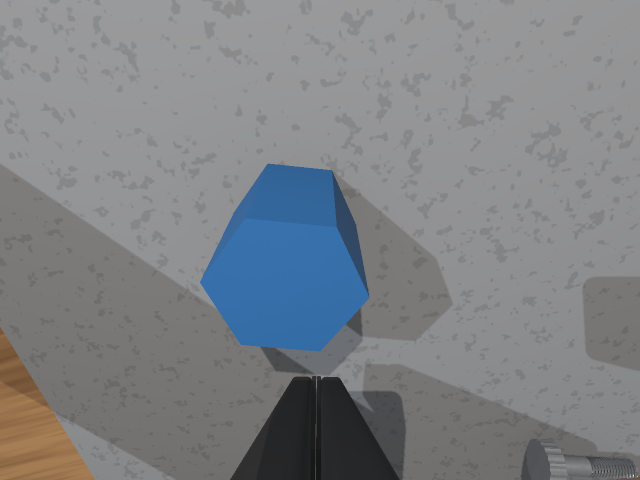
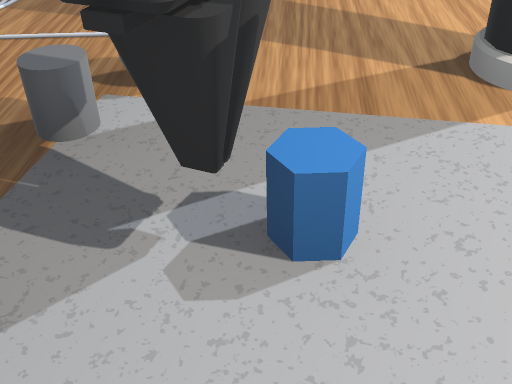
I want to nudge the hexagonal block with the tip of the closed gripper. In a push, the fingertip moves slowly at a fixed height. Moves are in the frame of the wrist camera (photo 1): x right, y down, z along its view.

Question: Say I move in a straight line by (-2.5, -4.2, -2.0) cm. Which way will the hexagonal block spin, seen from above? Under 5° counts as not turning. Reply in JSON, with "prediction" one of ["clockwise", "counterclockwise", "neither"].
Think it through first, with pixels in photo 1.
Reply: The push goes from (316, 395) to (223, 266).
In photo 1, it goes mostly up.
The center of mass is at (291, 248). Projected to the push's height, it's at (289, 263).
The push's line passes left of the center of mass.
Pushing up, left of the center of mass, turns it clockwise.
Answer: {"prediction": "clockwise"}

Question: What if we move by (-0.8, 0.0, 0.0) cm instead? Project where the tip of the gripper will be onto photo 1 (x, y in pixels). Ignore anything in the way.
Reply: (292, 395)

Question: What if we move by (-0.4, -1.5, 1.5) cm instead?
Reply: (304, 336)
